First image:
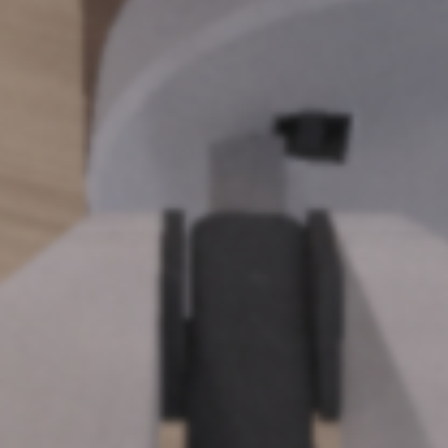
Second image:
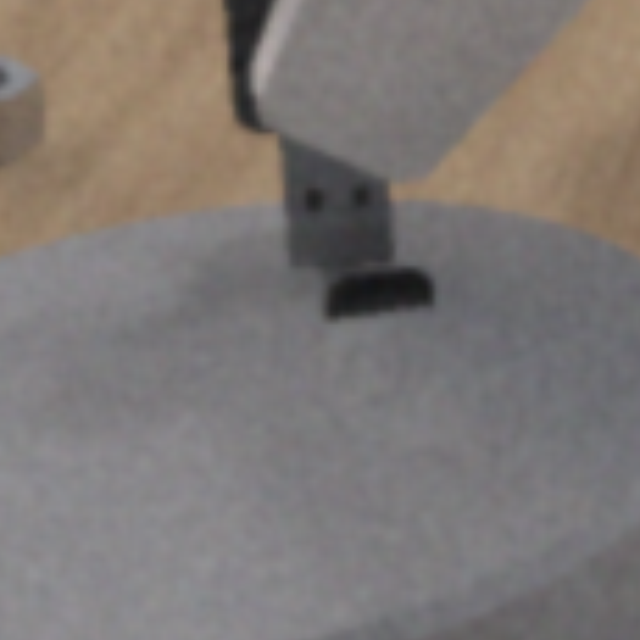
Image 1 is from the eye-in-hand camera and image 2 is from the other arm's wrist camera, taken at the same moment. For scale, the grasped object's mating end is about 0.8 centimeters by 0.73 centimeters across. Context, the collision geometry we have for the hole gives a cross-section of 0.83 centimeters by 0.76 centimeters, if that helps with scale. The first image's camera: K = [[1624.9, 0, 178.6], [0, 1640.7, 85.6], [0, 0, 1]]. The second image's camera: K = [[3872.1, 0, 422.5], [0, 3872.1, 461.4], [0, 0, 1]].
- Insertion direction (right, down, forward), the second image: [0.14, 0.88, 0.44]
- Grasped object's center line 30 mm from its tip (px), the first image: (247, 424)
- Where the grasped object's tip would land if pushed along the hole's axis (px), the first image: (246, 148)

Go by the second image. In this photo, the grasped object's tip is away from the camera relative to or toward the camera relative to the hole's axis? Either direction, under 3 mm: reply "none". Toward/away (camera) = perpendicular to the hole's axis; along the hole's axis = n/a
Away
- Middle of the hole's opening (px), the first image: (311, 136)
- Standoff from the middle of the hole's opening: 1.6 mm
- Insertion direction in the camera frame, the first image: [0.07, -0.78, 0.63]

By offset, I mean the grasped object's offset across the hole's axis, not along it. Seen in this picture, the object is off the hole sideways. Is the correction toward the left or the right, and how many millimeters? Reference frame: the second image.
Toward the right, 2.4 mm

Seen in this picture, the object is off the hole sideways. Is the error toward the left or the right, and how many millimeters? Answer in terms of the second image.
Toward the left, 2.4 mm
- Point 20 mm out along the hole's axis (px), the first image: (307, 312)
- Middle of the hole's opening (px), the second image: (379, 292)
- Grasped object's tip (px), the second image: (339, 245)
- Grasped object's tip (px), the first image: (245, 161)

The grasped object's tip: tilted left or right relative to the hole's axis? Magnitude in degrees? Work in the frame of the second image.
Left, 4.6 degrees
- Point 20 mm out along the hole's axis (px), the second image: (339, 45)
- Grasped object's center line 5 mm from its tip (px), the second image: (335, 186)
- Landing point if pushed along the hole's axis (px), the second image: (343, 264)
